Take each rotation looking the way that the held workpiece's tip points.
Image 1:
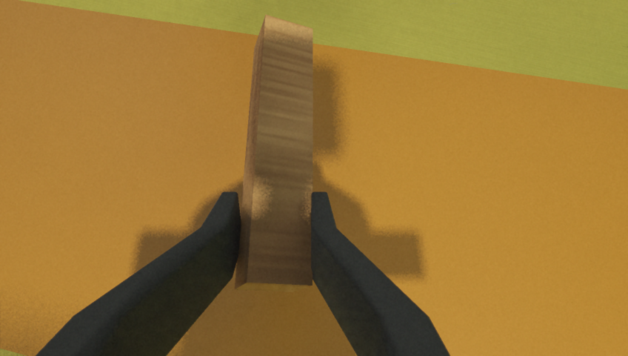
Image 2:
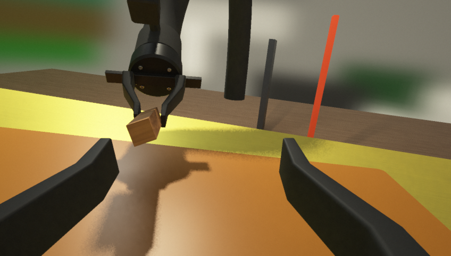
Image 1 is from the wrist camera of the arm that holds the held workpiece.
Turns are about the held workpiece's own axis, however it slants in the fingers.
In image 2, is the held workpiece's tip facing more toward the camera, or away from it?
Toward
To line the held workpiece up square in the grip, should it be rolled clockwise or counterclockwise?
Counterclockwise
